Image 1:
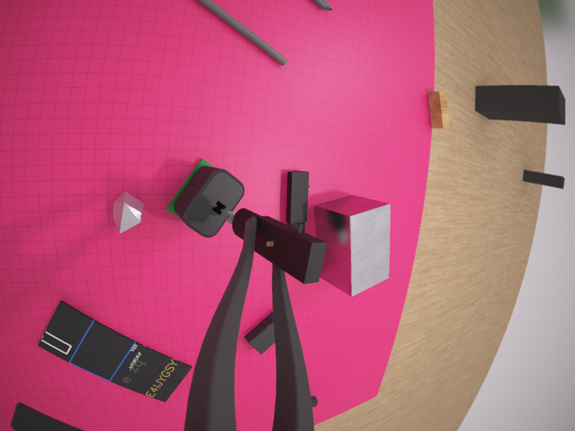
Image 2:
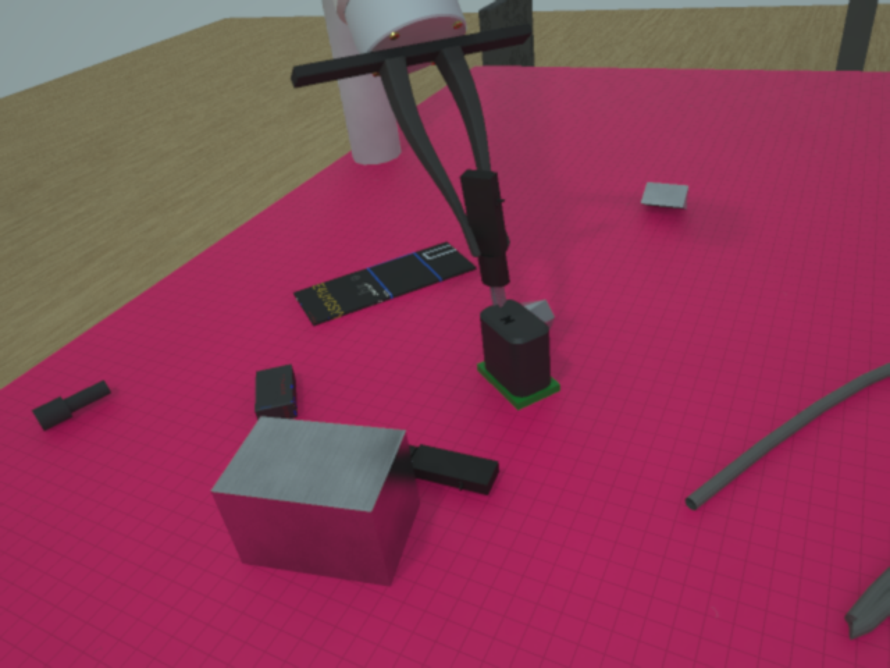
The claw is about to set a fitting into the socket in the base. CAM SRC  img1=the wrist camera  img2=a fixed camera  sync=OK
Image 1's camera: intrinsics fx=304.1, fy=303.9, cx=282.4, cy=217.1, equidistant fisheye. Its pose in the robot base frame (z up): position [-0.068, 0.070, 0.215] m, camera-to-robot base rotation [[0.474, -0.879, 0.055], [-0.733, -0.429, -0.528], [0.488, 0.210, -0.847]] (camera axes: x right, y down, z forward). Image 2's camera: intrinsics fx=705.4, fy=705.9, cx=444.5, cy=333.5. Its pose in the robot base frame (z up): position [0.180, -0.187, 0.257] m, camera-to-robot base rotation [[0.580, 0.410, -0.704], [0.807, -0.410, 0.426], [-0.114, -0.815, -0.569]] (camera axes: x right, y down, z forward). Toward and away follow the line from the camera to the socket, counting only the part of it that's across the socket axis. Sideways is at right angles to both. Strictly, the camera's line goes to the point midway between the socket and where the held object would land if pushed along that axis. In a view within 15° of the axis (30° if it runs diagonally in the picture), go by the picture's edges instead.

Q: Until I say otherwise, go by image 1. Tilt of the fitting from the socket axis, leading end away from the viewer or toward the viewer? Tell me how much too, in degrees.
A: Toward, 5 deg

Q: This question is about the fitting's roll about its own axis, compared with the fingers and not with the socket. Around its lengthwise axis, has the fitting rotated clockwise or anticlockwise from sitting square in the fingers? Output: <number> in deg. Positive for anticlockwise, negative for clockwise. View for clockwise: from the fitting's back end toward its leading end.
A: +31

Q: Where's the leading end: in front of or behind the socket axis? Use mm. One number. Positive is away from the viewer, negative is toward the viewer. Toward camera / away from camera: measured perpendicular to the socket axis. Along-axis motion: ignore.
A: +4.0

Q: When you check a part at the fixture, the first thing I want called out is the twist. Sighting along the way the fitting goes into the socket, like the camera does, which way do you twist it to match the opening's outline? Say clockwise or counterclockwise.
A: clockwise

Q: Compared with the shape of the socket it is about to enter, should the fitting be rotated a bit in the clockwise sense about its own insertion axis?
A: Yes
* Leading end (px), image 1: (230, 216)
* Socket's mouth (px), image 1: (219, 208)
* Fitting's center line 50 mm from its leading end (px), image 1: (278, 243)
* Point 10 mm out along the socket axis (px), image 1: (224, 211)
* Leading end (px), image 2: (499, 303)
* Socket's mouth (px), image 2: (507, 319)
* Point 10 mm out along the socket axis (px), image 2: (506, 304)
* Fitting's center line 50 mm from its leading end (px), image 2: (485, 220)
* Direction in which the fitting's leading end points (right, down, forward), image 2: [0.18, 0.77, 0.61]
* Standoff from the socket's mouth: 12.2 mm
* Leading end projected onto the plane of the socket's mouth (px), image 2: (501, 322)
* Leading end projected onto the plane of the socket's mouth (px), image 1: (223, 212)
